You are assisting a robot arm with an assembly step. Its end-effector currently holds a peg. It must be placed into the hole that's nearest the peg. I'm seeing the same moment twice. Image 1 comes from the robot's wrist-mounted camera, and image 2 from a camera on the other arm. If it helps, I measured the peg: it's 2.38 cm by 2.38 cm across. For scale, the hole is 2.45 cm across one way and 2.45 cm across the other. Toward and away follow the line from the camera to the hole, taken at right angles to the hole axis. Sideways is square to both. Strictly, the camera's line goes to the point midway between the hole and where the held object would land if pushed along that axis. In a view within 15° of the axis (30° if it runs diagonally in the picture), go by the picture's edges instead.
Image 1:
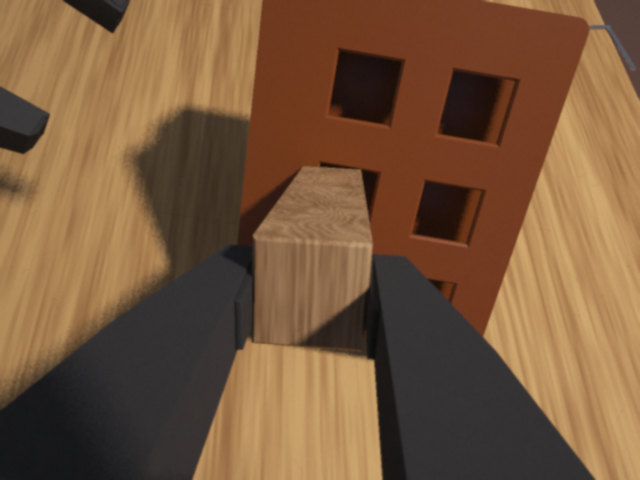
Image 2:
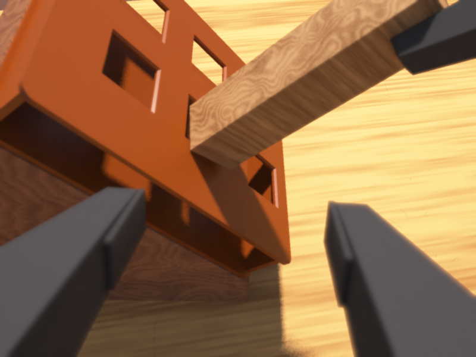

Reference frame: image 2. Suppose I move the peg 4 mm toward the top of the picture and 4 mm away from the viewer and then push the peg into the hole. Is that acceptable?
No. Swing the peg's back end 4° toward the bottom of the picture and 5° away from the viewer, pivoting on its tip. Roll it 7° clockwise, as seen from its back end. Then make that move, and guide it straight in.

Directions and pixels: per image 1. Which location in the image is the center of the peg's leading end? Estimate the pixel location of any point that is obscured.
[330, 196]

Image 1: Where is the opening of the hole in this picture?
[343, 196]

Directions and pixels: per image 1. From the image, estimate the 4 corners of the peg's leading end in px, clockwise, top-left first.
[305, 167], [358, 171], [354, 223], [302, 219]

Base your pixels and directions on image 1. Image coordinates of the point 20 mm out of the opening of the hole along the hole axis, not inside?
[343, 212]

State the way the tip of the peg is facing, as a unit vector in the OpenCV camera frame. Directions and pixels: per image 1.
[0.07, -0.27, 0.96]

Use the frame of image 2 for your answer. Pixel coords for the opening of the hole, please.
[206, 130]

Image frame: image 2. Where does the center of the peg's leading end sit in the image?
[209, 138]

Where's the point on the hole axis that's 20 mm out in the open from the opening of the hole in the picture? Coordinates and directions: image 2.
[241, 111]

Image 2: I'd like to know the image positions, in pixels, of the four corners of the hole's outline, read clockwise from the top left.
[190, 96], [224, 125], [223, 164], [186, 136]

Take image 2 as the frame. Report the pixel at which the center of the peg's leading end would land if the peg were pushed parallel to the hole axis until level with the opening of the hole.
[206, 140]

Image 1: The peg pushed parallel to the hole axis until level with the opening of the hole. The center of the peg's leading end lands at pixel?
[330, 195]

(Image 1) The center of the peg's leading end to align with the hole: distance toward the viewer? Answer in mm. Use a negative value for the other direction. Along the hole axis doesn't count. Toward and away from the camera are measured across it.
0
